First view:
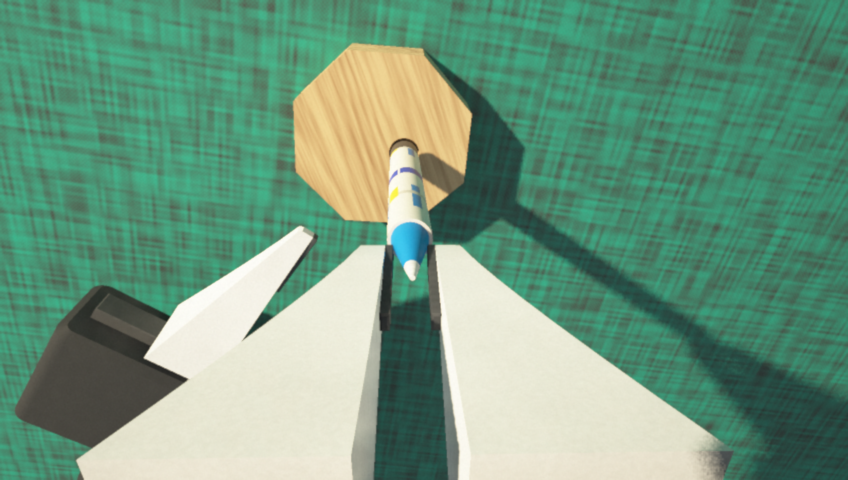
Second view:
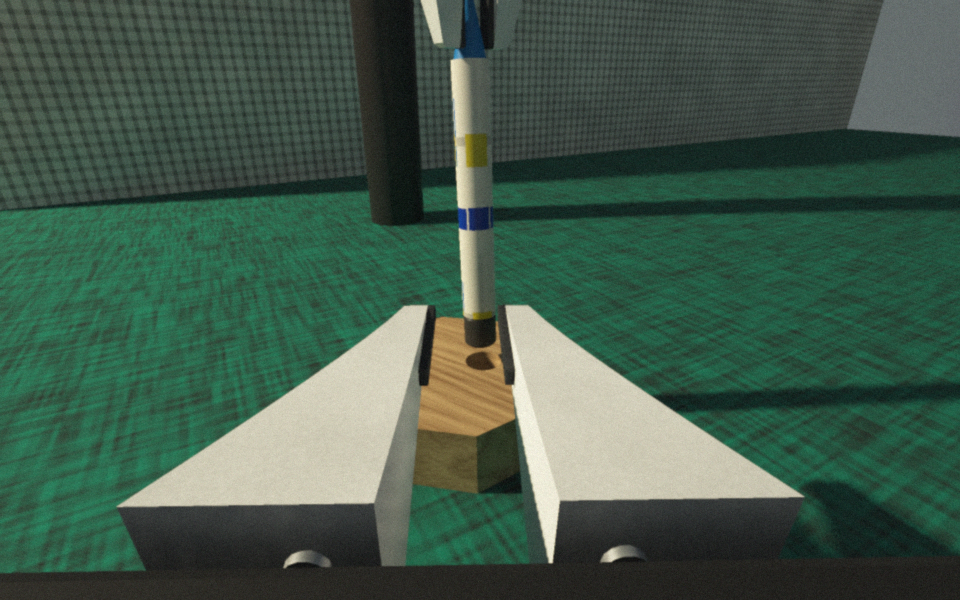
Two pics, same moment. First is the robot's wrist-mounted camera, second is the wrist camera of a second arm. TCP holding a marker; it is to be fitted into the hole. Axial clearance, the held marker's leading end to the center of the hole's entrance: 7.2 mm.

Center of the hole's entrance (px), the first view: (404, 152)
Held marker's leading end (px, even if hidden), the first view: (404, 154)
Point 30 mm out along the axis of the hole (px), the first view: (403, 176)
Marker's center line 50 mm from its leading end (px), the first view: (406, 188)
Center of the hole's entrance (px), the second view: (483, 360)
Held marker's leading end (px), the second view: (480, 342)
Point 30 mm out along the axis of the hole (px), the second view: (482, 287)
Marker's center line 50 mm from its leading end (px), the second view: (475, 208)
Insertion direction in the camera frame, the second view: [0.01, 0.91, 0.41]
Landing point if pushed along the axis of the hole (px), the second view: (480, 358)
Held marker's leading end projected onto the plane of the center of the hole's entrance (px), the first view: (404, 149)
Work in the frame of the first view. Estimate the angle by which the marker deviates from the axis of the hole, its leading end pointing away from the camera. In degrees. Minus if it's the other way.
4.3
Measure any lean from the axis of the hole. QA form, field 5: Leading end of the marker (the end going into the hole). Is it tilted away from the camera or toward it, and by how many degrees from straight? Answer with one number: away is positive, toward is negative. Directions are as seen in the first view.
4.3°
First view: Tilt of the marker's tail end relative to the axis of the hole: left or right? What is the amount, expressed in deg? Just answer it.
Right, 1.3°
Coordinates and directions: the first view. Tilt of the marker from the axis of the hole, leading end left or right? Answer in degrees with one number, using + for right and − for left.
-1.3
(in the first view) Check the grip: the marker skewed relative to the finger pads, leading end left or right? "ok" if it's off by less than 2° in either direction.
ok
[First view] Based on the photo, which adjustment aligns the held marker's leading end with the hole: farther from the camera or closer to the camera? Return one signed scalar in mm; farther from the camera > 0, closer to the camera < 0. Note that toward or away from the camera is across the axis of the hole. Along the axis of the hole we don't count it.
1.7
